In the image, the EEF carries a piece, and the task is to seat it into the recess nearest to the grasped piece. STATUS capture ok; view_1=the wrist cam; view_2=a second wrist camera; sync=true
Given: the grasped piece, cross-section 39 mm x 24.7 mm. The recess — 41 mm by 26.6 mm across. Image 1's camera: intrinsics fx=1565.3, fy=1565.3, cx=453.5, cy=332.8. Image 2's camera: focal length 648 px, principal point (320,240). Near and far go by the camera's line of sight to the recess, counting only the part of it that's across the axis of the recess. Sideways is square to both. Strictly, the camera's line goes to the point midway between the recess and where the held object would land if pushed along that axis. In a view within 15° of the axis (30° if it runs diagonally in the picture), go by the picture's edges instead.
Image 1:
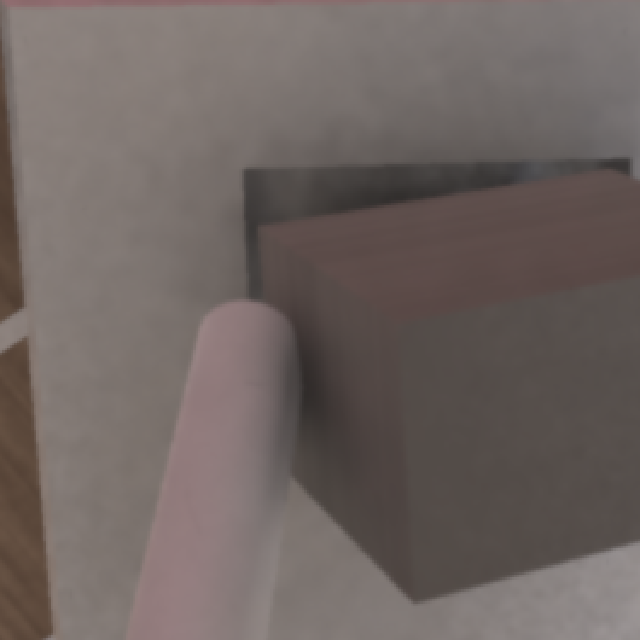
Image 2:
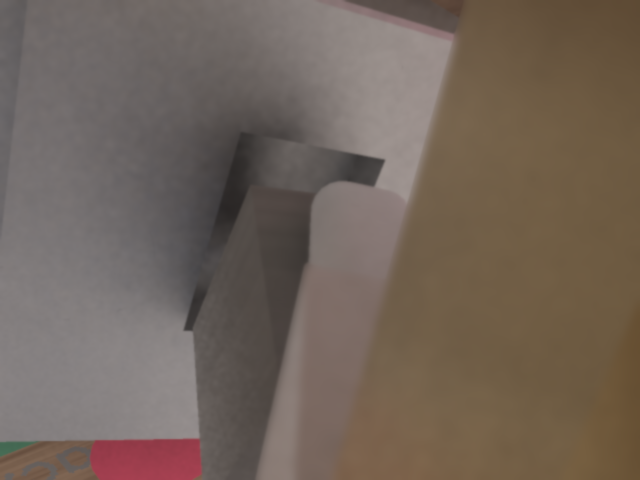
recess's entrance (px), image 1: (440,285)
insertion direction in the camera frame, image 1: [-0.13, -0.30, 0.94]
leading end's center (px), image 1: (448,312)
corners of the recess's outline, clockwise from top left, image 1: (242,168), (631,158), (623,394), (252,411)
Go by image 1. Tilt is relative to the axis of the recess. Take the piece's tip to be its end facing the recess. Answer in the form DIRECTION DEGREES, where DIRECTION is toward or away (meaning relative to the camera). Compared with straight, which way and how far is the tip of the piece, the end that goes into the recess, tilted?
toward 8
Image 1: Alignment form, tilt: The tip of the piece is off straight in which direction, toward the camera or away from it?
The tip is off straight by 8° toward the camera.
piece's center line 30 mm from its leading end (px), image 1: (599,408)
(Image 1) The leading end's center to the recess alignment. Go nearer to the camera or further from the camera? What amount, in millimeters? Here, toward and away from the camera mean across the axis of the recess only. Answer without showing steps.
nearer, 0.6 mm
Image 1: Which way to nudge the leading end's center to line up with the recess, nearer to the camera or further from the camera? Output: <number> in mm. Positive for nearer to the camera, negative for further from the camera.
0.6
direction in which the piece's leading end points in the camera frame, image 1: [-0.44, -0.29, 0.85]
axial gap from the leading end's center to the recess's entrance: 7.5 mm
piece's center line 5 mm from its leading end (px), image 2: (292,295)
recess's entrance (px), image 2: (281,247)
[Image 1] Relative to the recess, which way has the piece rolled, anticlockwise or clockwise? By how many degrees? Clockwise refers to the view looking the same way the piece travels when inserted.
anticlockwise, 3°
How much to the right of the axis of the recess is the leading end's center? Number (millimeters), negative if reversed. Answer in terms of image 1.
-0.4
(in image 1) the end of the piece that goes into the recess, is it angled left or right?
left
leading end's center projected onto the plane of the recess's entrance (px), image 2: (277,246)
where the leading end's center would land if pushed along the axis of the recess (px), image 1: (439,292)
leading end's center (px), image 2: (288,271)
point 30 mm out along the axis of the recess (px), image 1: (482,378)
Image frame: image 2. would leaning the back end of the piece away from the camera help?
no
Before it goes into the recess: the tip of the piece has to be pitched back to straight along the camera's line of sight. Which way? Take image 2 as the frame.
Away from the lens
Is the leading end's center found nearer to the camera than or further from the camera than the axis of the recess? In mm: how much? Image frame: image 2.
nearer, 0.5 mm
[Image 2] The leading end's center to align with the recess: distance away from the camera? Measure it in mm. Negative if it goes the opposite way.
0.5
